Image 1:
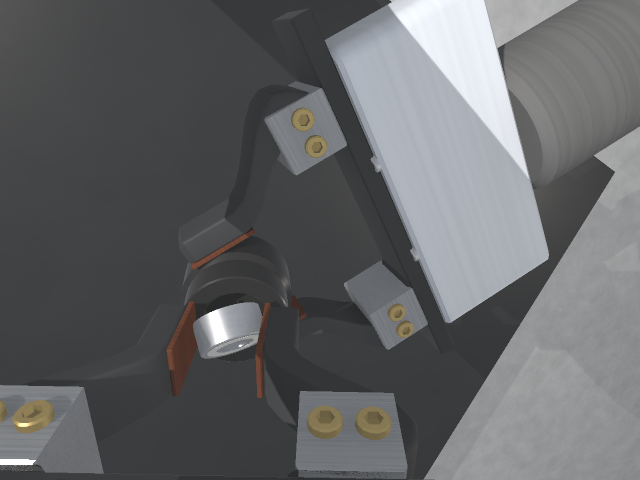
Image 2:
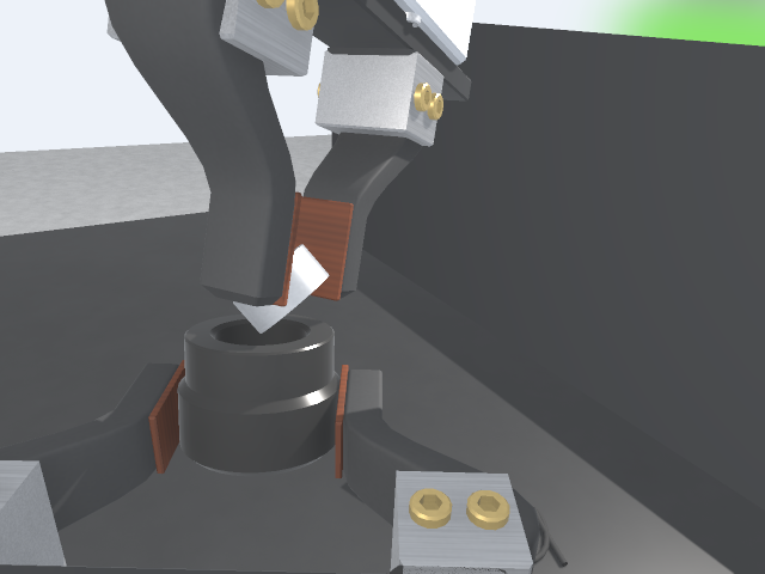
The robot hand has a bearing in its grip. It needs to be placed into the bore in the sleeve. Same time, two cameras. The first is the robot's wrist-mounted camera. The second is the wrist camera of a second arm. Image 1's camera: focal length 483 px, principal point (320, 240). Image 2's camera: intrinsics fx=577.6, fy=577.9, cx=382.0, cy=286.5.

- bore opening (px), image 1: (236, 321)
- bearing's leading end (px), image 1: (226, 316)
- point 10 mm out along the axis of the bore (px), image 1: (235, 345)
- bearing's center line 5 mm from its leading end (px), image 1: (231, 334)
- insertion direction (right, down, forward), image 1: [-0.13, -0.47, 0.87]
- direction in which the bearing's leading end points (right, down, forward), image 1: [-0.35, -0.88, 0.33]
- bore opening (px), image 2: (261, 330)
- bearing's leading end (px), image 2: (294, 303)
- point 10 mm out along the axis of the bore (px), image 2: (260, 282)
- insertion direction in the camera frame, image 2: [-0.04, 0.98, 0.20]
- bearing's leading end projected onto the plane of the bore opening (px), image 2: (294, 333)
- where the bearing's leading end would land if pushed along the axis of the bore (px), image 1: (227, 302)
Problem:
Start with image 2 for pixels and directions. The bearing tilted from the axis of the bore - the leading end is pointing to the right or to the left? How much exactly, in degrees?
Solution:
41° right
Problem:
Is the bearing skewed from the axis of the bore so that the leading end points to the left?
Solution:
no
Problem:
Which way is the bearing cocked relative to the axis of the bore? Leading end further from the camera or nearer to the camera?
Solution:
nearer
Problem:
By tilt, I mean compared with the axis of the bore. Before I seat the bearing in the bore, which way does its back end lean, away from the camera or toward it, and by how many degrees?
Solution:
Away from the camera, by 11 degrees.
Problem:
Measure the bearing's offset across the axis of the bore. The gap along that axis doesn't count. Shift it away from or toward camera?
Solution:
Away
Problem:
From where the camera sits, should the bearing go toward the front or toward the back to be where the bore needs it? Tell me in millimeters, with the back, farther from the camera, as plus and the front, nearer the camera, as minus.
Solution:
+2.1 mm
